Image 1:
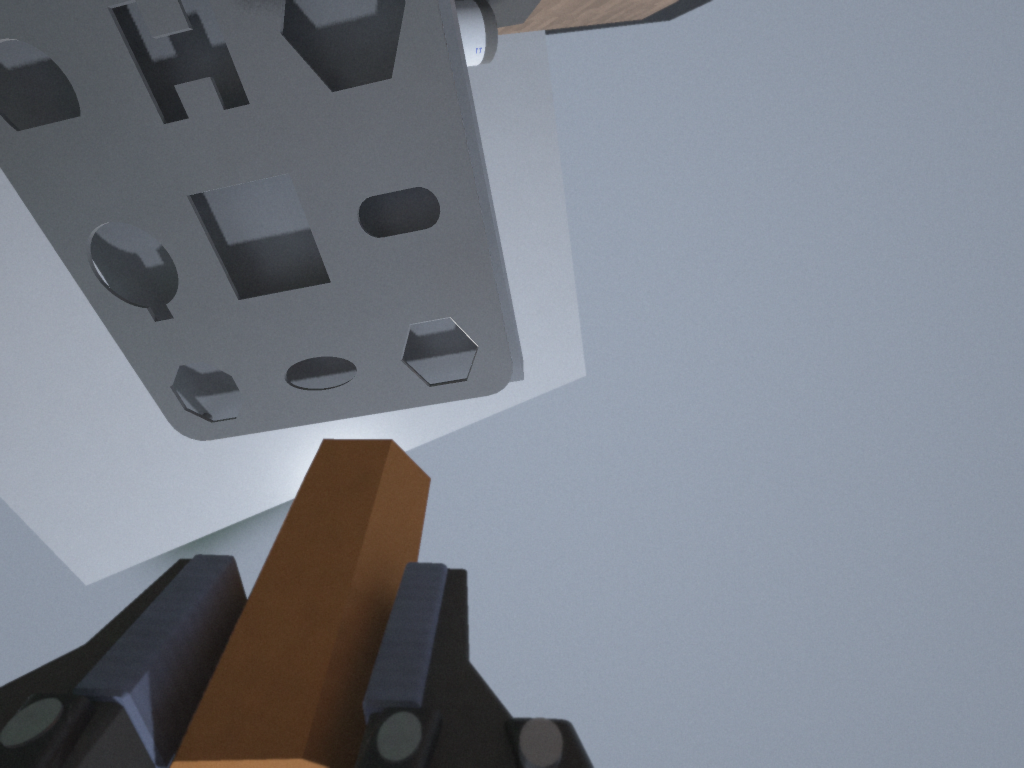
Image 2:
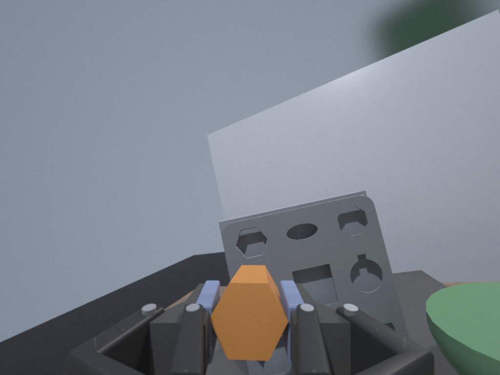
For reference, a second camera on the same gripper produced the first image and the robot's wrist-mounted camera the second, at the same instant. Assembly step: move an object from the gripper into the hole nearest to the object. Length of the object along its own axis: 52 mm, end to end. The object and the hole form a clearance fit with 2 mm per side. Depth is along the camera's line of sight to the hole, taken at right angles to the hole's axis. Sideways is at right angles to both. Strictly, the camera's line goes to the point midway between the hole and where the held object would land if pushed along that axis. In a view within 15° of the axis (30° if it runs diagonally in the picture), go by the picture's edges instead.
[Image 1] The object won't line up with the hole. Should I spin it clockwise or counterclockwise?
Spin it 12° counterclockwise.

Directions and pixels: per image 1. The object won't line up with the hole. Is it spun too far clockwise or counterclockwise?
It's spun 12° too far clockwise.

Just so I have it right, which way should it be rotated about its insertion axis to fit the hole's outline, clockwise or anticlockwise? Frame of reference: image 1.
Anticlockwise

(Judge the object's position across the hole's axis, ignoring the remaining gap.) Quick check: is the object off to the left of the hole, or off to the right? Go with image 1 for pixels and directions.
It's off to the left.

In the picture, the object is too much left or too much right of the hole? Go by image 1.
Too much left

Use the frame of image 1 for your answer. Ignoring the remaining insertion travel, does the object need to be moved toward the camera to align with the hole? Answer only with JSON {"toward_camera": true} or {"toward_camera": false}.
{"toward_camera": false}

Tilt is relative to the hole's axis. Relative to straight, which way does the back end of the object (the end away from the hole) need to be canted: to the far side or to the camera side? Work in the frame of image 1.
Camera side

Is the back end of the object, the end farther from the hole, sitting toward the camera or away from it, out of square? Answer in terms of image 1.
Away from it

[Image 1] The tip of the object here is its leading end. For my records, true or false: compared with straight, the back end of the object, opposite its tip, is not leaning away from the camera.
False

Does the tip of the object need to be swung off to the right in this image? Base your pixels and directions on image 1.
Yes.

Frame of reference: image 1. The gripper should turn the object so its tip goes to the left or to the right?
So the tip goes to the right.
